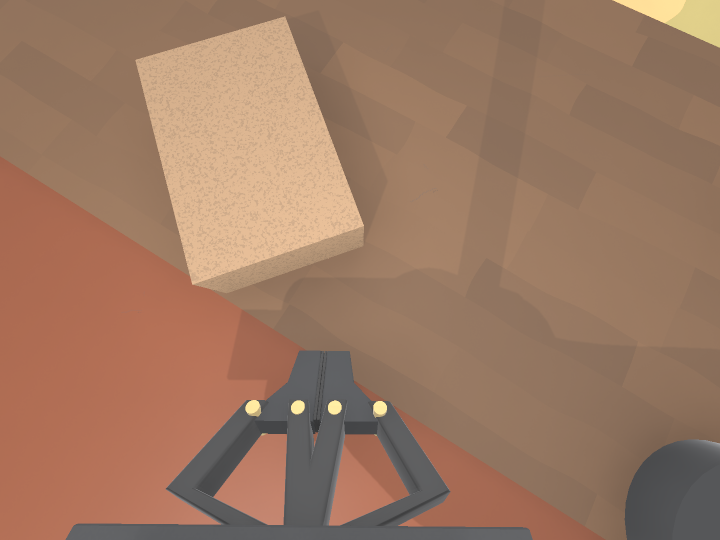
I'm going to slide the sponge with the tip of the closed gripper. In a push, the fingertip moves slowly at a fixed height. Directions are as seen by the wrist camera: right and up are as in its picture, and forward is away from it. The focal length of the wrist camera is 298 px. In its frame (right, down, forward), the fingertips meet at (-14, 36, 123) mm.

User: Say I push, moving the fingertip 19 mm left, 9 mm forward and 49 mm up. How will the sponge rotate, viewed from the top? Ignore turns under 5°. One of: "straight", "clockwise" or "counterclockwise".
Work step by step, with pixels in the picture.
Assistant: The push goes from (325, 358) to (285, 242).
In the picture, it goes mostly up.
The center of mass is at (255, 157).
The push's line passes through the center of mass.
Pushing up, through the center of mass, slides it with almost no turn.
Answer: straight

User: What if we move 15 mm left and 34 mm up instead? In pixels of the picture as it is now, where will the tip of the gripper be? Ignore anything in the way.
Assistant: (288, 276)
